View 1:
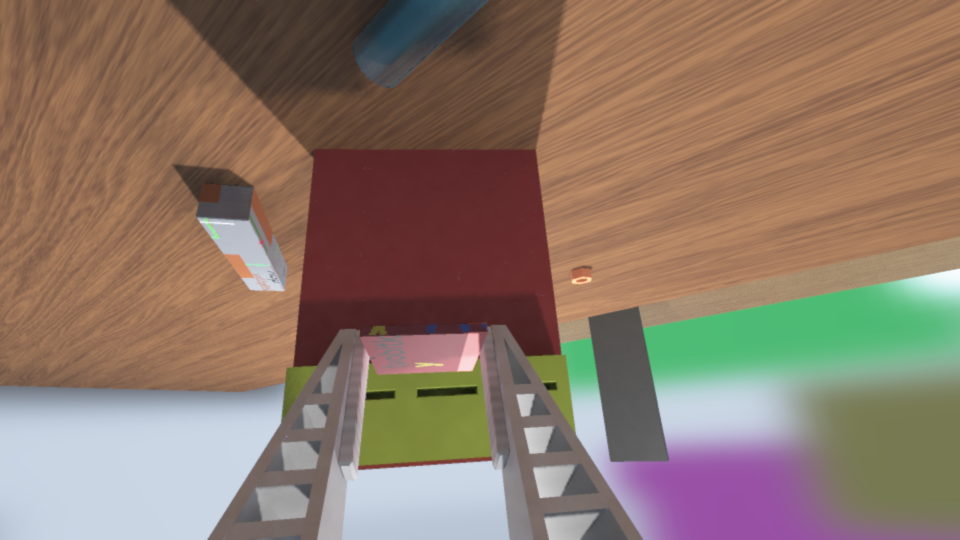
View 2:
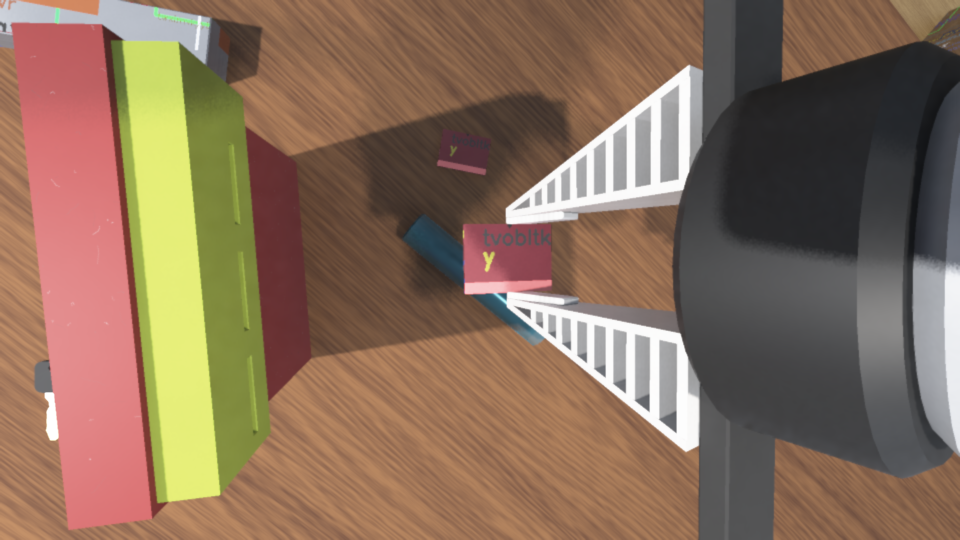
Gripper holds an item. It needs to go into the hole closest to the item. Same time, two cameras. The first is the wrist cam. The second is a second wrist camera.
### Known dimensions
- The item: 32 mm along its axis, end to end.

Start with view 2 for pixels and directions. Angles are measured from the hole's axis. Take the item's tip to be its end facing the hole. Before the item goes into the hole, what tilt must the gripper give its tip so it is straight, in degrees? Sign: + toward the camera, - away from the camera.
-5.3°
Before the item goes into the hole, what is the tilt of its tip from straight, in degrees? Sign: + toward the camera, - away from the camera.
+5.3°
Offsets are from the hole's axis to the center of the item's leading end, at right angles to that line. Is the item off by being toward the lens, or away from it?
Toward the lens, 1 mm.
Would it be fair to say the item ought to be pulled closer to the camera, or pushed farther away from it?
pushed
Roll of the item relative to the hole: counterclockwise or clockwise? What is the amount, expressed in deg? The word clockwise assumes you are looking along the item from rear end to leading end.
0.0°
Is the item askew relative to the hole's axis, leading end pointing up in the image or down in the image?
up
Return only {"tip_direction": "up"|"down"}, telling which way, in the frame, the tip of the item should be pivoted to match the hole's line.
{"tip_direction": "down"}
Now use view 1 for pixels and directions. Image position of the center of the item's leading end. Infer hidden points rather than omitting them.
(425, 368)
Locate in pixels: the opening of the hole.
(447, 391)
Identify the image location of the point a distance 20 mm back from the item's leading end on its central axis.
(425, 346)
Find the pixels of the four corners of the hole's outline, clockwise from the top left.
(417, 388), (476, 385), (477, 393), (417, 396)
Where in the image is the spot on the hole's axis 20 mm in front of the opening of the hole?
(447, 386)
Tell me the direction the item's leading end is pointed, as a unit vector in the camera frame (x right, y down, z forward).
[-0.11, 0.44, 0.89]
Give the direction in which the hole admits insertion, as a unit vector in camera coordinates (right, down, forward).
[-0.08, 0.36, 0.93]
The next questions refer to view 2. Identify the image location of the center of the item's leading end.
(464, 259)
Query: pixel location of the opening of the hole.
(243, 291)
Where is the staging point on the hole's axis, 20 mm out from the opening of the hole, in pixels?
(308, 286)
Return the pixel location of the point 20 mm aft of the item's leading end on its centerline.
(519, 257)
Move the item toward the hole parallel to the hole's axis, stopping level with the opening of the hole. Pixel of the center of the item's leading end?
(241, 272)
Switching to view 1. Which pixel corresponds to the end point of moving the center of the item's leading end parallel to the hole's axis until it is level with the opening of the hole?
(432, 392)
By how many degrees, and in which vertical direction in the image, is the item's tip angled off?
5.3° down
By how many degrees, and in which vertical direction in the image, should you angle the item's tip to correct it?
5.3° up
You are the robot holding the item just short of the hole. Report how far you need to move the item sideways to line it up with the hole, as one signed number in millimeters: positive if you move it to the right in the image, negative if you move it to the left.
+6 mm
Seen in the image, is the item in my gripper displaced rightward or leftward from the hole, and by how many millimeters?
Leftward, 6 mm
